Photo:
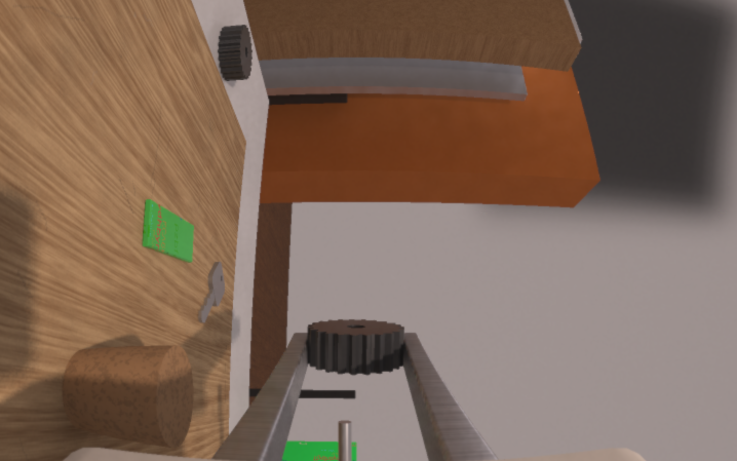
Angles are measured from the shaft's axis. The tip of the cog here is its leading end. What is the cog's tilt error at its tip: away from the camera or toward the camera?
The tip is off by 7° away from the camera.

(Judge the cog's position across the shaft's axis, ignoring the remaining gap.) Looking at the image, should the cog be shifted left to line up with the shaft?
Yes
